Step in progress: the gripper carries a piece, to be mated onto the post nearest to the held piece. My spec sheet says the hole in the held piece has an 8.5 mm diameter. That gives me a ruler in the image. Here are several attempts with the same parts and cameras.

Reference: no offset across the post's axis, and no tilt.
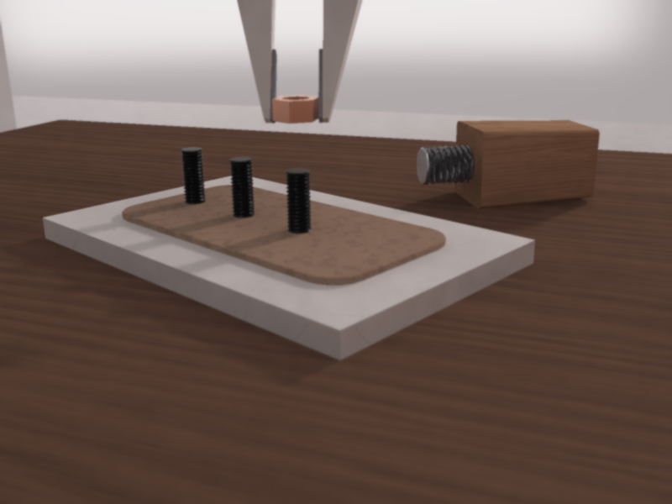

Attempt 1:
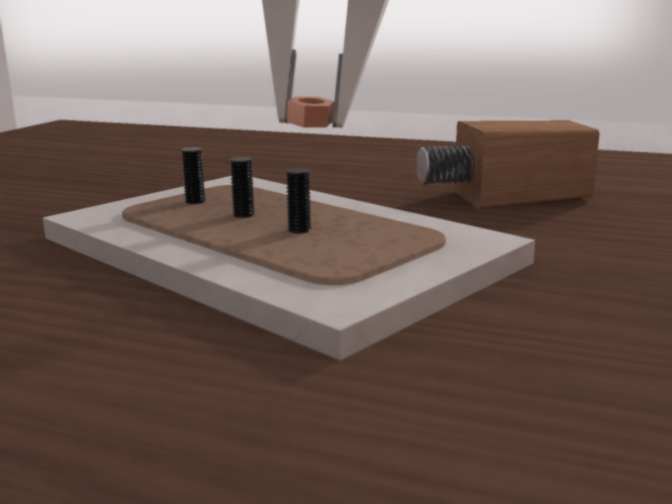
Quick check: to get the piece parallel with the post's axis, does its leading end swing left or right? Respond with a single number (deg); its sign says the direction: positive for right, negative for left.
+4

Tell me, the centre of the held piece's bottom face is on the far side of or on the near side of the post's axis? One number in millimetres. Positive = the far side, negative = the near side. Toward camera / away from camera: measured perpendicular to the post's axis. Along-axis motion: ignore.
-1

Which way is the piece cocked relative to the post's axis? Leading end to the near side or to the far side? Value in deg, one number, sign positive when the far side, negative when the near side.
+5

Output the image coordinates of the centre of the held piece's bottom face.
(310, 122)

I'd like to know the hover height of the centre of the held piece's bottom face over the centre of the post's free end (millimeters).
15 mm

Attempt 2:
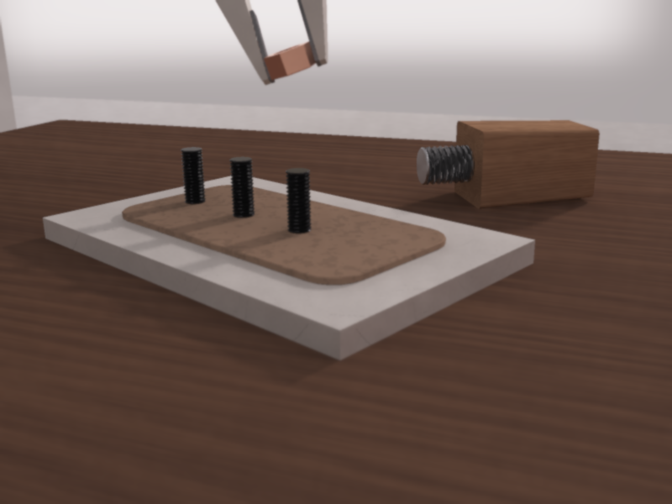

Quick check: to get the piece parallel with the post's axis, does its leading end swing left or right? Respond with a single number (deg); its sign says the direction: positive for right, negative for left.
-19

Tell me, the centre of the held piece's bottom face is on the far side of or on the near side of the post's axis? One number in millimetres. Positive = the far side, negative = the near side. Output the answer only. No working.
-5

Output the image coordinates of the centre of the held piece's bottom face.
(294, 71)

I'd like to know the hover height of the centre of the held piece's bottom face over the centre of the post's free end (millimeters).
31 mm

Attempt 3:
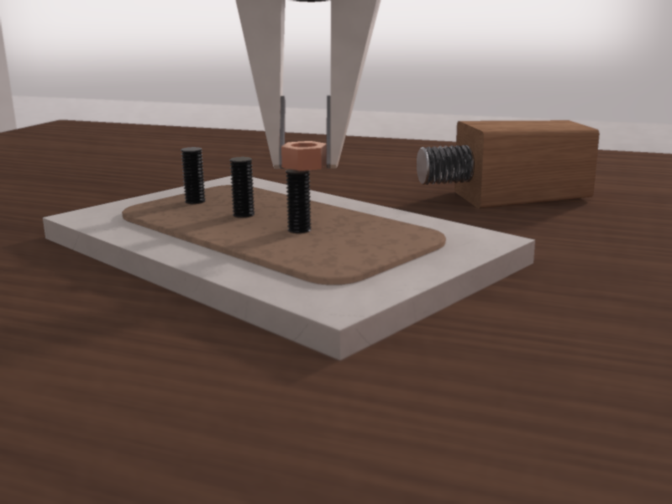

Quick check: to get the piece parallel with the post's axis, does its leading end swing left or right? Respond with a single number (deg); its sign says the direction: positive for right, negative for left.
0

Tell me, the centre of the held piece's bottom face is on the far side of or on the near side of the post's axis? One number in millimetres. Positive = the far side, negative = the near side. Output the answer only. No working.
0

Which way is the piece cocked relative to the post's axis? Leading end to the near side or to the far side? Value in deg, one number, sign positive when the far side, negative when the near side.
0

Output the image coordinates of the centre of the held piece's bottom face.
(304, 166)

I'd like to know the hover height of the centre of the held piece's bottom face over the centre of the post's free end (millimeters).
1 mm

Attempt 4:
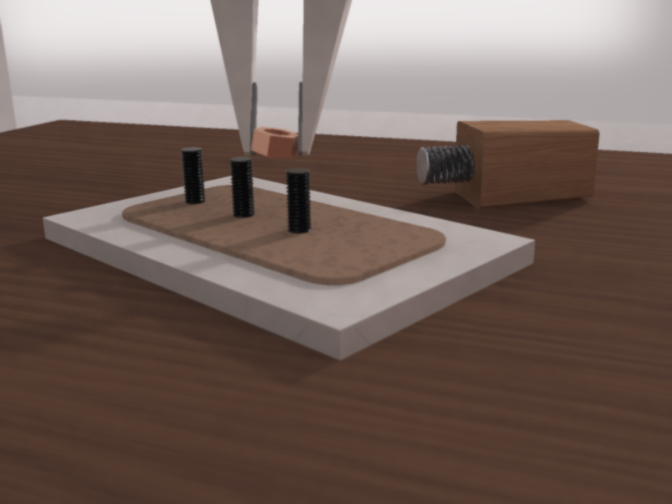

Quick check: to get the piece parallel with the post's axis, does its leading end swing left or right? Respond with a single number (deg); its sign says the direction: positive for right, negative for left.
+10

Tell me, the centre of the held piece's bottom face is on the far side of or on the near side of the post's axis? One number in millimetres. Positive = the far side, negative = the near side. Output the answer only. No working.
0

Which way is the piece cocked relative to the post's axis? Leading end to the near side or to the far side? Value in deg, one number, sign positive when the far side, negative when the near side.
+1

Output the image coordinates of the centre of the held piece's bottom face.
(274, 153)

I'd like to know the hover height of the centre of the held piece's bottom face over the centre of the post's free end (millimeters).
6 mm
